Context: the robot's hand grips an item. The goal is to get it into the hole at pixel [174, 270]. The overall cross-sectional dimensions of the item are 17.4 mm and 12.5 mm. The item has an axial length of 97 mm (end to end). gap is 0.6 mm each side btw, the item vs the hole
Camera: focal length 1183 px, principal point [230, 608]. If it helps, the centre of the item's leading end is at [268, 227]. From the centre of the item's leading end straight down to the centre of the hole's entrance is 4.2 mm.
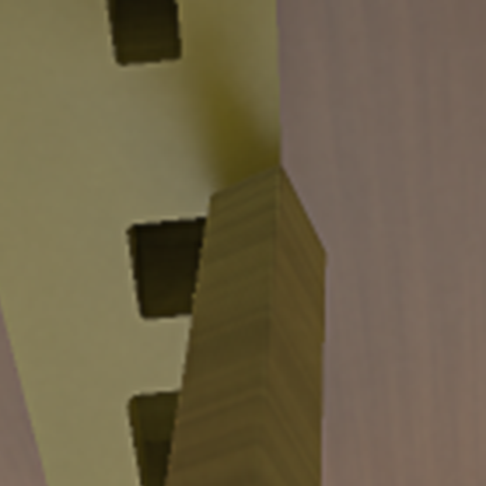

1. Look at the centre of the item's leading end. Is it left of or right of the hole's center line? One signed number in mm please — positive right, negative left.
16

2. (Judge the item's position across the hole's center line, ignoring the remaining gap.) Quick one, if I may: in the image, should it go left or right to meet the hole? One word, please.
left

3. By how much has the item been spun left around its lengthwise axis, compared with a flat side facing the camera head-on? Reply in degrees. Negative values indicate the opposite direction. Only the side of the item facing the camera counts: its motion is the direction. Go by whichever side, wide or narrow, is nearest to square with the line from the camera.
30

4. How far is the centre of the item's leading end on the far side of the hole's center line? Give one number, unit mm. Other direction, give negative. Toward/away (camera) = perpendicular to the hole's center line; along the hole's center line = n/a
-9

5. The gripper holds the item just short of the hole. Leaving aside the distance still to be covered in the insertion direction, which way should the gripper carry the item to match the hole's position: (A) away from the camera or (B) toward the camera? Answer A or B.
A

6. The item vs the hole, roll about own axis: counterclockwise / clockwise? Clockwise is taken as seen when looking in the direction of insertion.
counterclockwise

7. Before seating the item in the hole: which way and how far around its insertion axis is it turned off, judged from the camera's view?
counterclockwise 23°

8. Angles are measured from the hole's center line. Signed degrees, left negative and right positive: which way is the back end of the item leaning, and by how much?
-8°

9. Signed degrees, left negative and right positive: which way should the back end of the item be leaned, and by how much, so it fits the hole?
+8°

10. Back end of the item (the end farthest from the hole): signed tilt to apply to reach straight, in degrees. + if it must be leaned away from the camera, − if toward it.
3°
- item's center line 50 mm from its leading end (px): [251, 434]
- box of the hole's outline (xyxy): [125, 216, 220, 320]
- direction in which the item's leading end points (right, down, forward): [0.07, -0.74, 0.67]
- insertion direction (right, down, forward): [-0.07, -0.77, 0.63]
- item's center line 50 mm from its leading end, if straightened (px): [306, 447]
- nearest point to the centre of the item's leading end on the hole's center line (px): [175, 285]
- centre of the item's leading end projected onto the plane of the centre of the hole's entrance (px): [266, 211]
